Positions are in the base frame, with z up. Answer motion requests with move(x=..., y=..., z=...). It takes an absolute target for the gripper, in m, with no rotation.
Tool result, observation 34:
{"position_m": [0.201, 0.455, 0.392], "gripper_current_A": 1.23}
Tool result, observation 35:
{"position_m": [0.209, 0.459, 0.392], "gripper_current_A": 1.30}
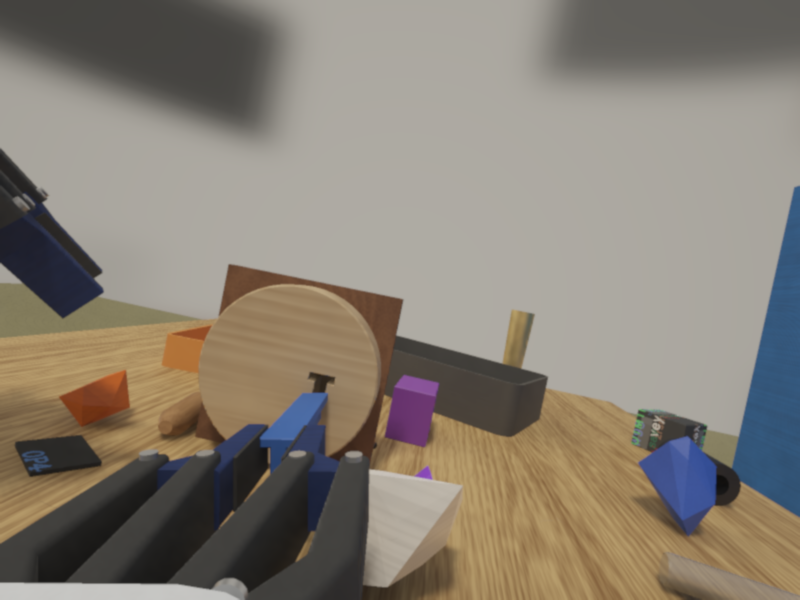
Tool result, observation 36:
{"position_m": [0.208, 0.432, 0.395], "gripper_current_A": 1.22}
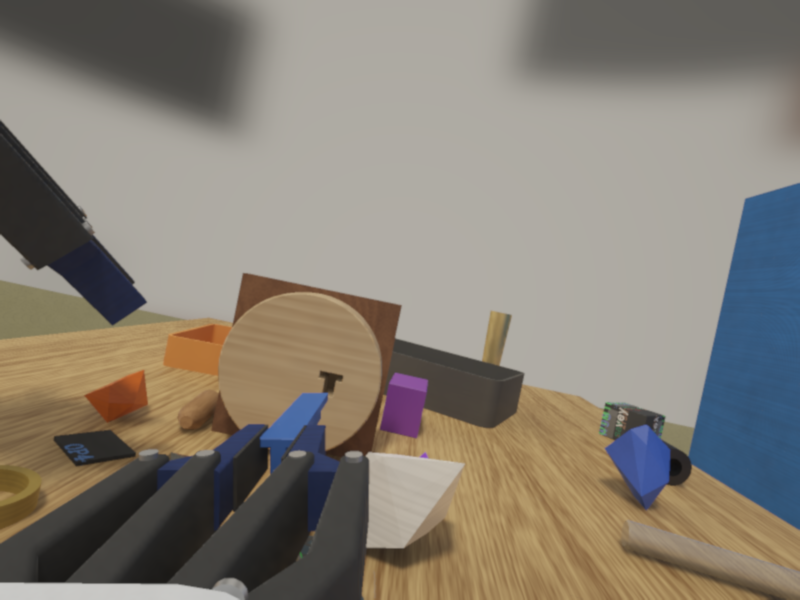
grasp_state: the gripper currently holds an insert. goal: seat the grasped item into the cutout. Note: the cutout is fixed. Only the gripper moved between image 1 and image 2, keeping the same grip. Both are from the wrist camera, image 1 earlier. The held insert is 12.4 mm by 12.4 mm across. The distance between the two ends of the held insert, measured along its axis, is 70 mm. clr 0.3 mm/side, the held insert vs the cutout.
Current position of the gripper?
[0.208, 0.432, 0.395]
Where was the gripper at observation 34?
[0.201, 0.455, 0.392]
